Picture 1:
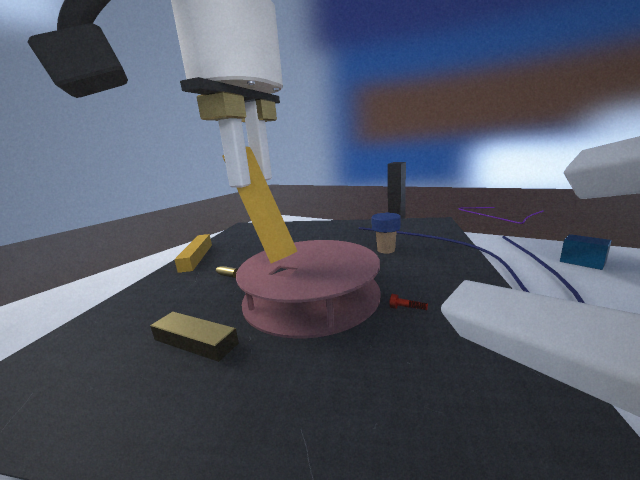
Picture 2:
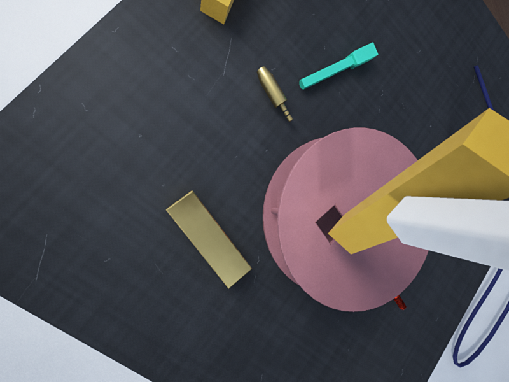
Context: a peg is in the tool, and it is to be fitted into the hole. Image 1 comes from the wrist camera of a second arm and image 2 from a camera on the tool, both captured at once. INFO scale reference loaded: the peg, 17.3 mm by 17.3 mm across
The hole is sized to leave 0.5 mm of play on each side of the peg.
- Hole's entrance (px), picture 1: (283, 270)
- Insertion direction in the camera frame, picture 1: [0.08, 0.94, 0.32]
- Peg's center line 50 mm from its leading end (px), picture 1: (259, 201)
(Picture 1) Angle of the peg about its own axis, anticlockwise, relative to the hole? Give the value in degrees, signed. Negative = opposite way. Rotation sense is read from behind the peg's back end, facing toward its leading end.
3.9
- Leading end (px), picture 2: (347, 233)
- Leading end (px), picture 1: (284, 257)
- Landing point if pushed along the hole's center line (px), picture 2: (334, 230)
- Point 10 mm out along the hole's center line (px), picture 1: (282, 259)
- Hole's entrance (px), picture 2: (333, 224)
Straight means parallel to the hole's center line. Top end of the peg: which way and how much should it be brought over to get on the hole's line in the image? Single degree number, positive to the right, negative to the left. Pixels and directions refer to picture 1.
16.6°
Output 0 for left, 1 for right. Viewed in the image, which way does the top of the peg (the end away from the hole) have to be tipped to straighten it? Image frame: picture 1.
1
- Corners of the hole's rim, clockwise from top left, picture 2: (316, 222), (335, 204), (350, 226), (331, 243)
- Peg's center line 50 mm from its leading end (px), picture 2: (398, 205)
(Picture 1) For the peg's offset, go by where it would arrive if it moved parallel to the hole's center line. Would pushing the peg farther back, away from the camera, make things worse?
No
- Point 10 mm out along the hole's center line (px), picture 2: (342, 226)
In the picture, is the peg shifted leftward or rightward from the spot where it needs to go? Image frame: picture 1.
It's shifted rightward.
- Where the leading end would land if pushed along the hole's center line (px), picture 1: (286, 272)
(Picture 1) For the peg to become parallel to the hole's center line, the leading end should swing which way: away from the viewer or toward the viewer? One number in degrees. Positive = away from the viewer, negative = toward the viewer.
20.0
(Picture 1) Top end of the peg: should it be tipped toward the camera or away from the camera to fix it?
toward
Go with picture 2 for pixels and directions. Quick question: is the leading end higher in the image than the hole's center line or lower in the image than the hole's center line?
Lower
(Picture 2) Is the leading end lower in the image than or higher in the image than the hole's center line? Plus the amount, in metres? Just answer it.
Lower, 0.004 m
